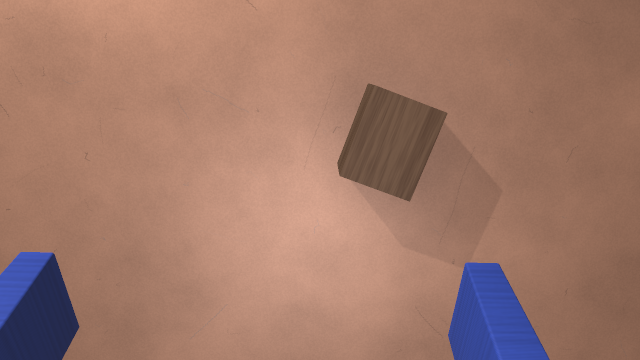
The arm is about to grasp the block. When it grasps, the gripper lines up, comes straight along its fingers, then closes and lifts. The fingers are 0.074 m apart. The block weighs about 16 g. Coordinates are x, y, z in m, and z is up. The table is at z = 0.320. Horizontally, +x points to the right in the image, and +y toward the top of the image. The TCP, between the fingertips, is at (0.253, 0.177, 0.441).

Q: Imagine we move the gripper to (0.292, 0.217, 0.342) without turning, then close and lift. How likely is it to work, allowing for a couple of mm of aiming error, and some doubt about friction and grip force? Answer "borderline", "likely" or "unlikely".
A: borderline

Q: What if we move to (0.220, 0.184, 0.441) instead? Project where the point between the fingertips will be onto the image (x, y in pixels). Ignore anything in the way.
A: (88, 264)

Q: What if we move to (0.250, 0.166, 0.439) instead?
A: (249, 344)

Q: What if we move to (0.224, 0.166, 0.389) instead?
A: (186, 254)
